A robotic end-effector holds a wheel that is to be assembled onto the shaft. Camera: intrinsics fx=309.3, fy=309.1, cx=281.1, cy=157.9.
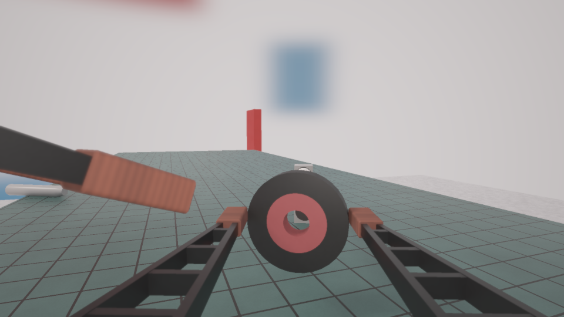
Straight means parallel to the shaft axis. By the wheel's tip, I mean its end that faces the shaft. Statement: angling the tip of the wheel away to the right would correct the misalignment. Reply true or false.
false

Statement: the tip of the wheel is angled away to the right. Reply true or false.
true

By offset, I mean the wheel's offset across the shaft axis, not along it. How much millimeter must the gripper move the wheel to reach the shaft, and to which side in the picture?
2.5 mm to the right

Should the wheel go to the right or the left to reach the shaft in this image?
The right

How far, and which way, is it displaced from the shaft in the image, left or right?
2.5 mm left
